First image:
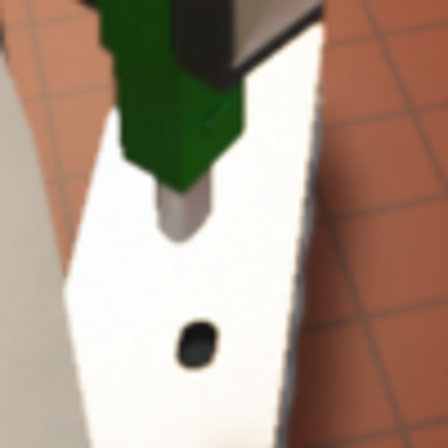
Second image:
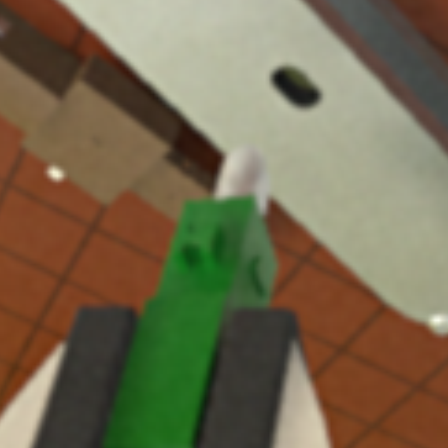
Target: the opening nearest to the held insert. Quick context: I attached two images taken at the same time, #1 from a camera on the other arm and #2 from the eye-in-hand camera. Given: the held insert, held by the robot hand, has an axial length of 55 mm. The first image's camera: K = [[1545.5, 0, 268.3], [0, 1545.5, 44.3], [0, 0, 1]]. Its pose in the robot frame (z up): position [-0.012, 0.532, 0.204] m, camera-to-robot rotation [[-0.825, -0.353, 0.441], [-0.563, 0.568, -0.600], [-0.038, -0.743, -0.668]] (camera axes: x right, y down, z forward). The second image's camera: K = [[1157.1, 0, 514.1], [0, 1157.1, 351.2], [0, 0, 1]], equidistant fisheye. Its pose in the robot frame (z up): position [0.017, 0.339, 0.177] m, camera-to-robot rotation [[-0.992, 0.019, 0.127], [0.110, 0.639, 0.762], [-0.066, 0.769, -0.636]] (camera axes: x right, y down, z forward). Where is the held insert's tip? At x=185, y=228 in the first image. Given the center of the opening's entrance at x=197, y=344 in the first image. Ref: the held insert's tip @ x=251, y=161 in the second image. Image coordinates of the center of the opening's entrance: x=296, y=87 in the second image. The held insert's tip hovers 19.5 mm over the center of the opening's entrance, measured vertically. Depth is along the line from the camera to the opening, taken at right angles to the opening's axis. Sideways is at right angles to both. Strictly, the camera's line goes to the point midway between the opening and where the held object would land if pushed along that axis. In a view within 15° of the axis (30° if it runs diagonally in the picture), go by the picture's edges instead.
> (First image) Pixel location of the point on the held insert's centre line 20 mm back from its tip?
x=182, y=114

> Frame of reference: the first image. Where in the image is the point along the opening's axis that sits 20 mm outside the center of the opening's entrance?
x=185, y=243

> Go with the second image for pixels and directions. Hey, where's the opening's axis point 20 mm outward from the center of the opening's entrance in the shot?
x=267, y=175

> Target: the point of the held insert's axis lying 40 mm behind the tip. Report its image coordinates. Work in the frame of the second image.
x=192, y=385

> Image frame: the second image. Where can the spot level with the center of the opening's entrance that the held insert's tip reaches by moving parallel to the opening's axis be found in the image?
x=281, y=76

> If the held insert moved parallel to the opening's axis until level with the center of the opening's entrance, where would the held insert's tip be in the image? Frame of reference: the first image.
x=196, y=326

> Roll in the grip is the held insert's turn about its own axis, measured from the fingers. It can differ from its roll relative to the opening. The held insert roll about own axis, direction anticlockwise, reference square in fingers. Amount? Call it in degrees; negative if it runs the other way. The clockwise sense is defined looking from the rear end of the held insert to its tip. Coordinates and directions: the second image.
+5.7

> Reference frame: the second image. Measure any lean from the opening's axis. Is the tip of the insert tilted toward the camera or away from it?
away

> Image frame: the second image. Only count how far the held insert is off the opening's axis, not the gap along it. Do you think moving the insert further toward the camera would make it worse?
Yes

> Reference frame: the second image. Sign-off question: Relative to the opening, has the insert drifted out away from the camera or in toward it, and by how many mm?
In toward the camera, 1.1 mm

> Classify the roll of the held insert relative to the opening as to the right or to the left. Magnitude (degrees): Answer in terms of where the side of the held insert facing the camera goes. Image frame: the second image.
right, 29.9°

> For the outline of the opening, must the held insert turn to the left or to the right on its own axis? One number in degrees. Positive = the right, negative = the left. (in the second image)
-29.9
